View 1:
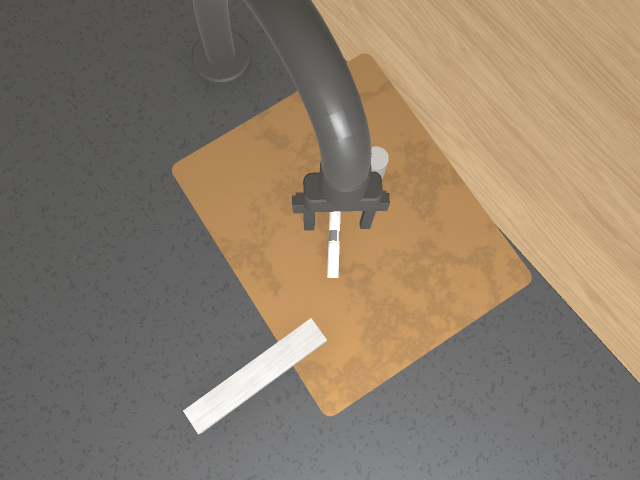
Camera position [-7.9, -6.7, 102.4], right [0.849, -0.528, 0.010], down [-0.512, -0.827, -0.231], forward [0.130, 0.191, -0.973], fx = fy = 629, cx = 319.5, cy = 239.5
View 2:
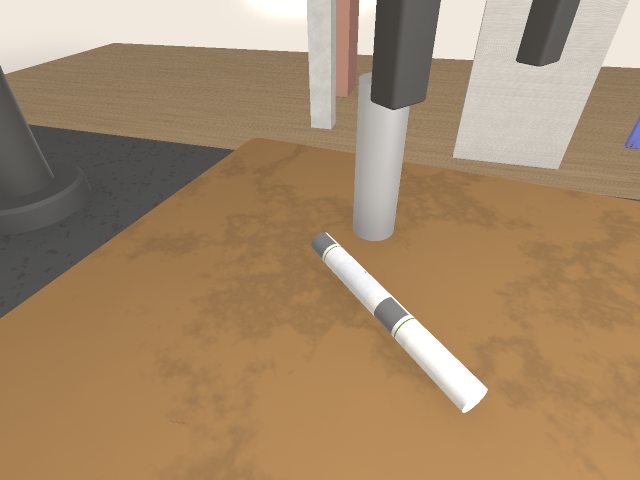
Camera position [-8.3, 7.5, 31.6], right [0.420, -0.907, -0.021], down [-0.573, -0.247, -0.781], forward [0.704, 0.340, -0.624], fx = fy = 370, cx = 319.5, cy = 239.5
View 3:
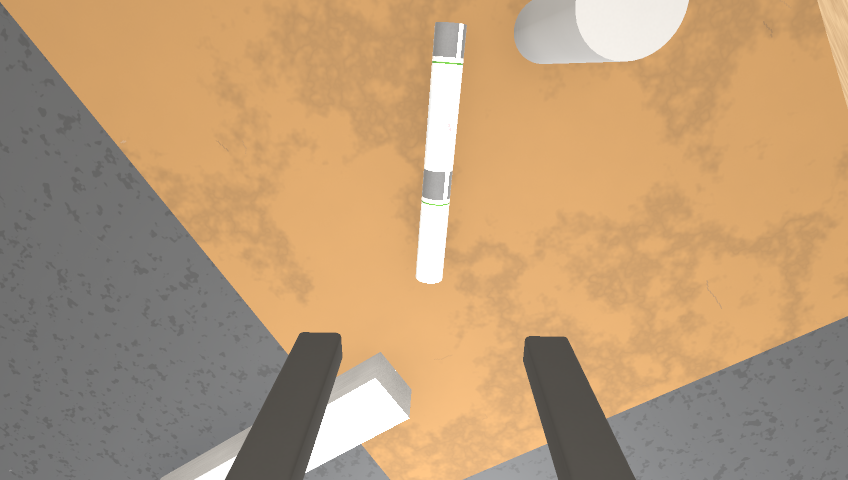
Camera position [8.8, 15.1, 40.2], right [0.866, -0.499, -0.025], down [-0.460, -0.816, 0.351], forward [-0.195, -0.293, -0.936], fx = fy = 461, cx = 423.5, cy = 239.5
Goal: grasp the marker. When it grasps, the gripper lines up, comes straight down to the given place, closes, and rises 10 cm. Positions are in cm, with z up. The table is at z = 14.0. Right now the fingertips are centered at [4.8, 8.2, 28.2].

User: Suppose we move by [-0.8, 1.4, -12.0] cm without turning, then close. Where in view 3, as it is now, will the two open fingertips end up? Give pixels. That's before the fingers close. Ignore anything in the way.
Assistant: [357, 208] and [458, 209]

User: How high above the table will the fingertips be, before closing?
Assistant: 2.2 cm

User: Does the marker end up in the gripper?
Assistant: No.

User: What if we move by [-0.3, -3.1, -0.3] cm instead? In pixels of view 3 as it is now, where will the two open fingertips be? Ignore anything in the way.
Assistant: [387, 413] and [554, 417]

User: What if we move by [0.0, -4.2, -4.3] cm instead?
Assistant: [417, 363] and [549, 365]

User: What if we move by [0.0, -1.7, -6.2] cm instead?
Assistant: [390, 294] and [514, 296]

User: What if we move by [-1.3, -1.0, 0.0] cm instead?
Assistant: [326, 386] and [500, 390]

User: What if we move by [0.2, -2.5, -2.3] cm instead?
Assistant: [397, 359] and [548, 362]

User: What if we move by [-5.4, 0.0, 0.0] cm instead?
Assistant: [204, 414] and [371, 417]

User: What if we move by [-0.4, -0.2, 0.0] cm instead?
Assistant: [333, 355] and [512, 359]
